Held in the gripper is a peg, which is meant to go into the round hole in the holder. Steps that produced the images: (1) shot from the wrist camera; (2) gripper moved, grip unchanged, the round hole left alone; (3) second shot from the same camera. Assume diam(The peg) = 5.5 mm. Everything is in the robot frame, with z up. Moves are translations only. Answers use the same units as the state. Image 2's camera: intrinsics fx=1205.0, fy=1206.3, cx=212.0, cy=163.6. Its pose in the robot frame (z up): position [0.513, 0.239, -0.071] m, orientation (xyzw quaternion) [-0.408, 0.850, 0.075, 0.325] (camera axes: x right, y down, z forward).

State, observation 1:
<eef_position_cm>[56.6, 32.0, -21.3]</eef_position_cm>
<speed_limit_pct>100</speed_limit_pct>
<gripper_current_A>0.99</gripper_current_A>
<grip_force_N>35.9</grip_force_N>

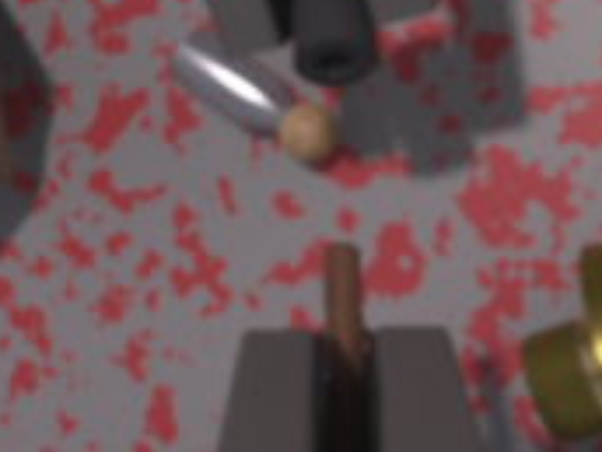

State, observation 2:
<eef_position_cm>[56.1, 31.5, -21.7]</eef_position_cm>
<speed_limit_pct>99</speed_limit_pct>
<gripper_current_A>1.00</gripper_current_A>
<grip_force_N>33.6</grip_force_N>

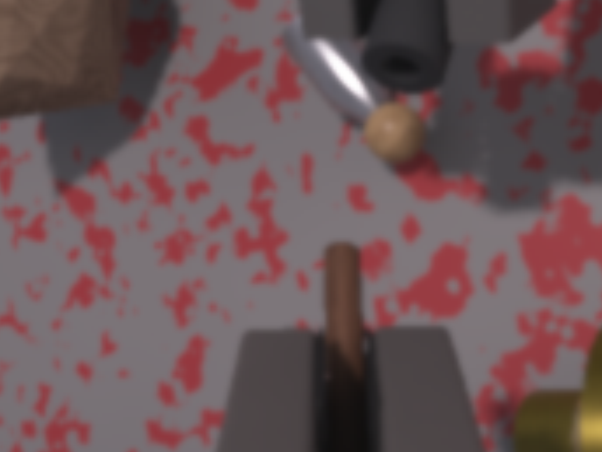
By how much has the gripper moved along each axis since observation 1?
[-0.5, -0.5, -0.4]
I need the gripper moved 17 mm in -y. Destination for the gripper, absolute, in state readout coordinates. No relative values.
[56.1, 29.8, -21.7]
